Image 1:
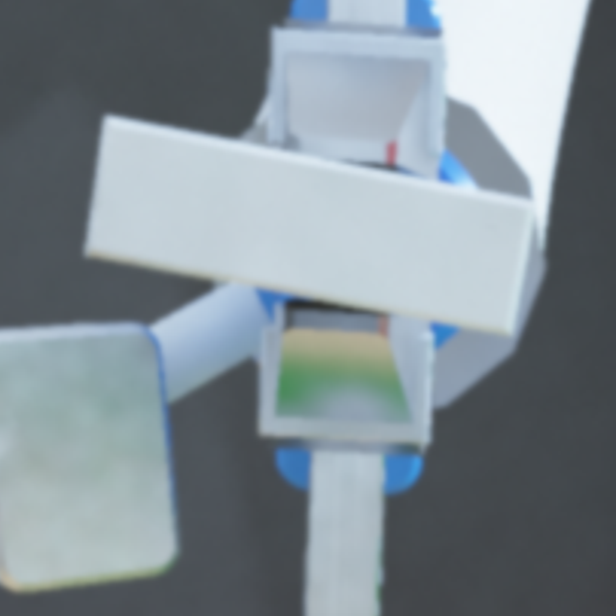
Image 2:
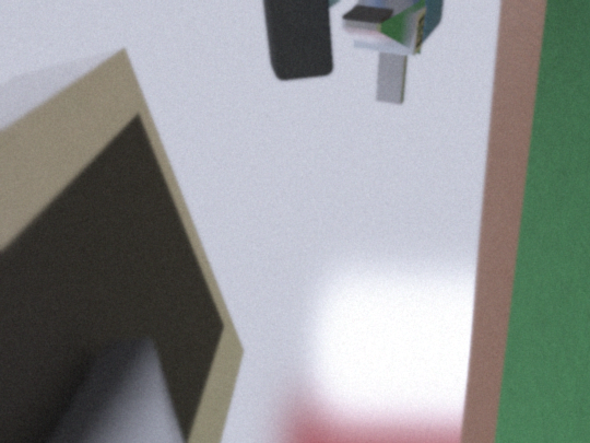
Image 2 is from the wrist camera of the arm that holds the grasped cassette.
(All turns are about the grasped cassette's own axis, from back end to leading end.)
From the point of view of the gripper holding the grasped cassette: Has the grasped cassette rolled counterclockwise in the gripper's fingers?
Yes
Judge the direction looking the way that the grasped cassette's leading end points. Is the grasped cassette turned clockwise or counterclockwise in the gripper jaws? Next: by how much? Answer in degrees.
7 degrees counterclockwise
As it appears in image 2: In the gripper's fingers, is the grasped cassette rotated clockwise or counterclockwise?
Counterclockwise
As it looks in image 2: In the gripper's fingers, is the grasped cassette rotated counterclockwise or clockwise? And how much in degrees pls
7 degrees counterclockwise
